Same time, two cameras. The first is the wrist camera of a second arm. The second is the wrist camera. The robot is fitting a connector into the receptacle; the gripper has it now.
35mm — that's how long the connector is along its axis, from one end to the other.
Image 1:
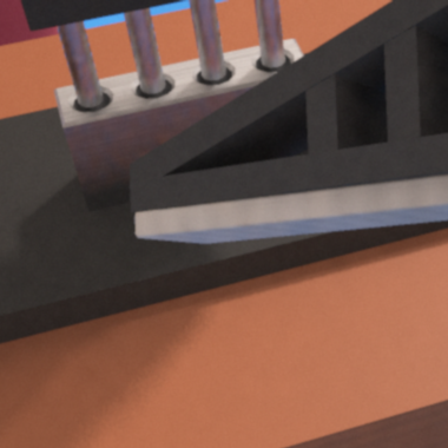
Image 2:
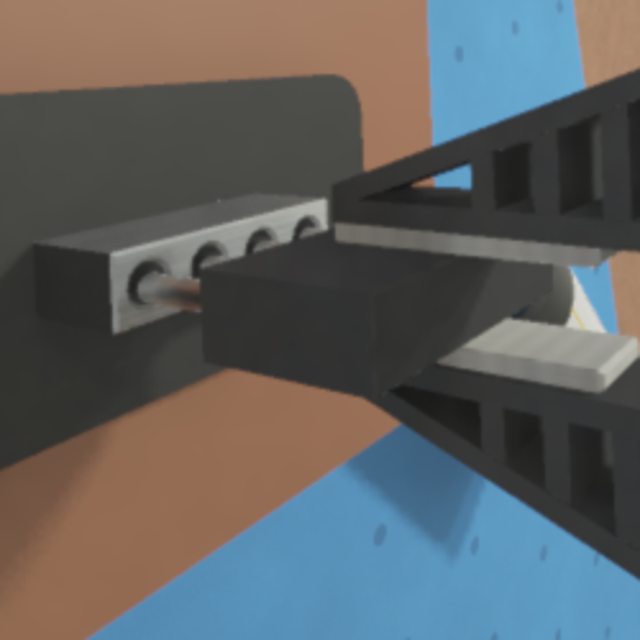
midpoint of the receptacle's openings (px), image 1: (183, 78)
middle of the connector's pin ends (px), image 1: (183, 79)
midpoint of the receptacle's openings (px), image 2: (237, 257)
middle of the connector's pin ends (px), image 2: (237, 260)
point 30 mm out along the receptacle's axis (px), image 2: (441, 283)
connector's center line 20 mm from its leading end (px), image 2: (366, 277)
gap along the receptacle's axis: 0 mm
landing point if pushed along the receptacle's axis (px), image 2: (236, 260)
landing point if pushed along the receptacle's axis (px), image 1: (184, 80)
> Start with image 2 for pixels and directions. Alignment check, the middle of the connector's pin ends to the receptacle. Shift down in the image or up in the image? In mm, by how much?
0 mm
